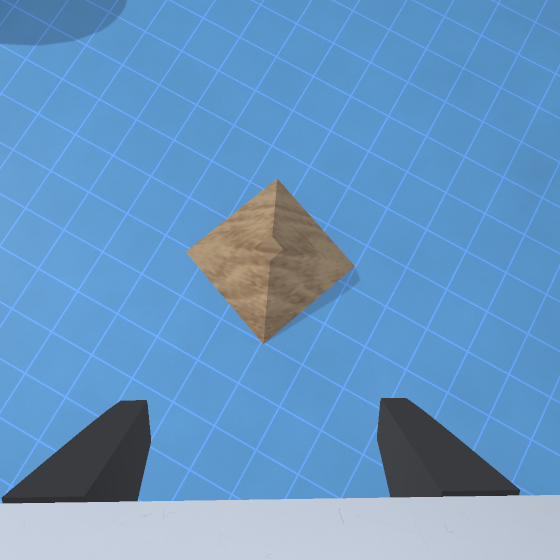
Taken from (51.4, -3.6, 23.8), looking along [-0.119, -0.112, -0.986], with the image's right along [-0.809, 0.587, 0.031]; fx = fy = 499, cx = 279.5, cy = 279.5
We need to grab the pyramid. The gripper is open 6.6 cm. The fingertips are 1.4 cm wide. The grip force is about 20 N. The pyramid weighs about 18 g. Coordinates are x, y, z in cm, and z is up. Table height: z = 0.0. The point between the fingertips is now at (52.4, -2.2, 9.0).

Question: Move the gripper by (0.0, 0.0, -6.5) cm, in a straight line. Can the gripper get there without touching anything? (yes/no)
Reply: yes
